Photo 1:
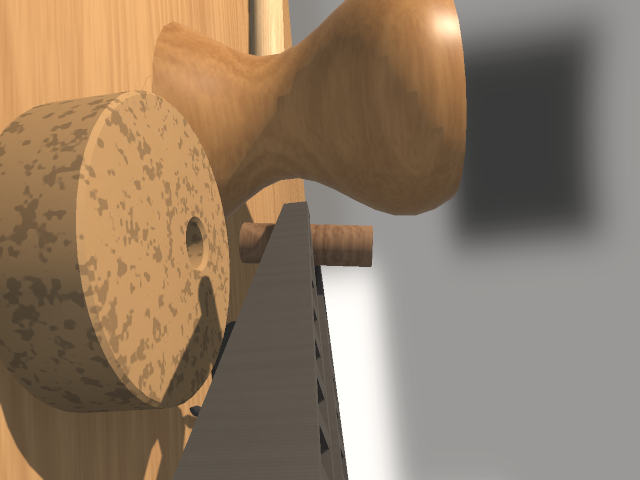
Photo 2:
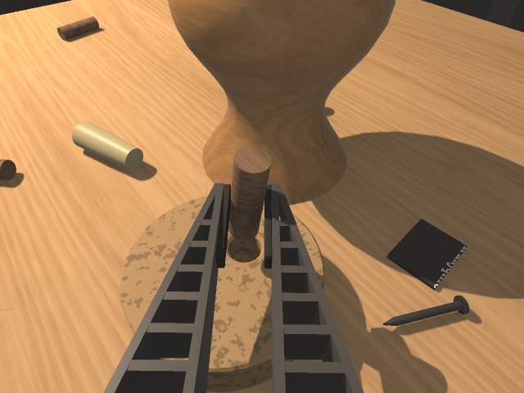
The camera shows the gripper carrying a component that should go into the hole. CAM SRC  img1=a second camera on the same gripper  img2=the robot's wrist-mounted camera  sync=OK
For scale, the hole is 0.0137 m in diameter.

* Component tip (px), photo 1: (244, 242)
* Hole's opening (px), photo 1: (197, 243)
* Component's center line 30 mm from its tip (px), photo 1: (351, 245)
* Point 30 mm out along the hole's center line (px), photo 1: (300, 233)
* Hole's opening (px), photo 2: (244, 246)
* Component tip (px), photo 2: (243, 227)
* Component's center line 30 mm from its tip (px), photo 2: (250, 172)
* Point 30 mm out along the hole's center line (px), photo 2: (242, 195)
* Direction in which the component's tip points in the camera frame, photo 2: [-0.12, 0.64, 0.76]
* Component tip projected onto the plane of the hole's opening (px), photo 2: (244, 249)
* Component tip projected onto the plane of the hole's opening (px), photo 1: (196, 247)
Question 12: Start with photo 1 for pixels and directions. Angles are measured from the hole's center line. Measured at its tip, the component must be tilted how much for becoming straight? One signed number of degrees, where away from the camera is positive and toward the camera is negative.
+2°
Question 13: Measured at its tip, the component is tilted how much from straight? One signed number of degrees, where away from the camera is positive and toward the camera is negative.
-2°
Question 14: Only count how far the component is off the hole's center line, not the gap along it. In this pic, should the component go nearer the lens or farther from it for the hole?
Farther
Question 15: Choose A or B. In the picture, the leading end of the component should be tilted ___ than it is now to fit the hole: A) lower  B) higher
A
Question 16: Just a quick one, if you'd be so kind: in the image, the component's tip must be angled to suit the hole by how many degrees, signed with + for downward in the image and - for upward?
+7°
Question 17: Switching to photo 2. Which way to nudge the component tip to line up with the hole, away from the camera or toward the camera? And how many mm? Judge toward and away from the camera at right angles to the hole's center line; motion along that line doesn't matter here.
Away, 1.4 mm
